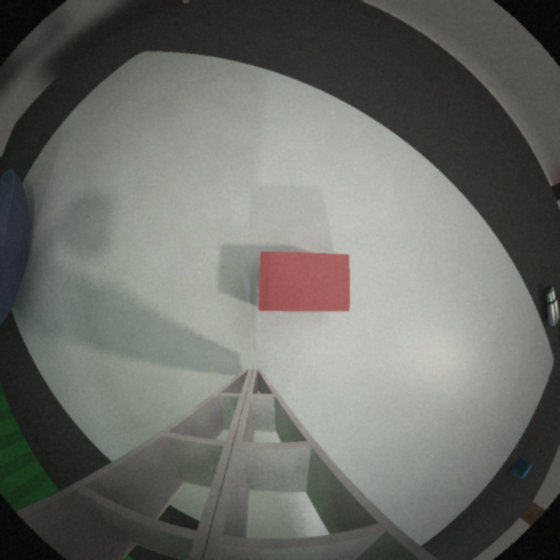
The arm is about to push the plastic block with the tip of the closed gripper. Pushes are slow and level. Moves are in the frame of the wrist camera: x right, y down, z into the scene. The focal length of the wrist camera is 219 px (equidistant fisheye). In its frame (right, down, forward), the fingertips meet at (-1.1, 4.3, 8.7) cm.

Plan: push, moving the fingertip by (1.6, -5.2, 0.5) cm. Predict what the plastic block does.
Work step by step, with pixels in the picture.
The push goes from (253, 379) to (291, 259).
In the picture, it goes mostly up.
The center of mass is at (302, 283).
The push's line passes left of the center of mass.
Pushing up, left of the center of mass, turns it clockwise.
Answer: It slides, and turns clockwise by about 50° (seen from above).

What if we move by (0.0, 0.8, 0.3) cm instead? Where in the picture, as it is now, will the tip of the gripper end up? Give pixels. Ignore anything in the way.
(255, 392)

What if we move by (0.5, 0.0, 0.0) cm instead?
(265, 380)

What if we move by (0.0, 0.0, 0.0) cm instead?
(253, 379)

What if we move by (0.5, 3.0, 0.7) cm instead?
(268, 423)
